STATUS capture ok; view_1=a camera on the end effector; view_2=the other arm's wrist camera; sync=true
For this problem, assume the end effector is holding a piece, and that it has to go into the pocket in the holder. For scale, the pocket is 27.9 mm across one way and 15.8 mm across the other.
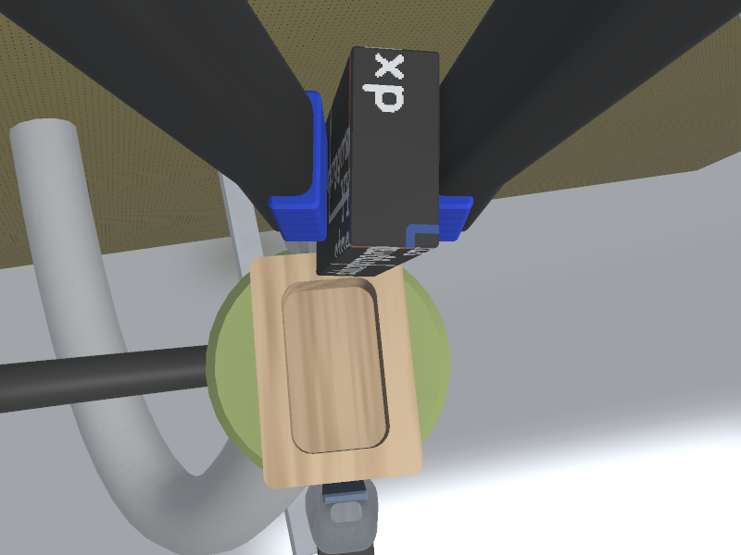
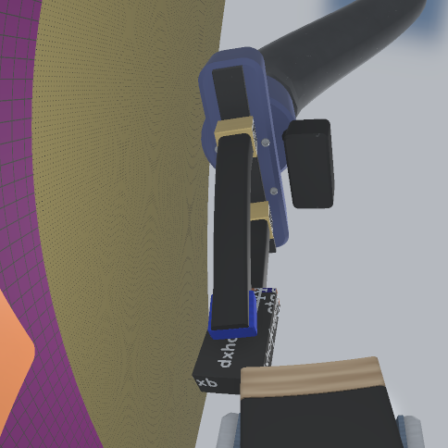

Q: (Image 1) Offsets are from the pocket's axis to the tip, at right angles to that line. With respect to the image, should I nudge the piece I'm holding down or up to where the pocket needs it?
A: down
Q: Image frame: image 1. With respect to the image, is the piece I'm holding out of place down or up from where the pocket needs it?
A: up
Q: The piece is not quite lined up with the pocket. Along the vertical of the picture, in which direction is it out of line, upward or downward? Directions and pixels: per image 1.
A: Upward
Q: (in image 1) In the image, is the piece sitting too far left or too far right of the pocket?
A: Right
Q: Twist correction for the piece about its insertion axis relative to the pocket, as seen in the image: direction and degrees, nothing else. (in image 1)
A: counterclockwise 5°
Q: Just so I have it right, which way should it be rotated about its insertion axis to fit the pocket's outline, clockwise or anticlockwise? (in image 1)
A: Anticlockwise
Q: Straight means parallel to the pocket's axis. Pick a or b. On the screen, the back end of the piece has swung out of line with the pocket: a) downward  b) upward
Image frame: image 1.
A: a
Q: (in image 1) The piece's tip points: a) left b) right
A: a
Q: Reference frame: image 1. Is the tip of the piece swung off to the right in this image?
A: No.
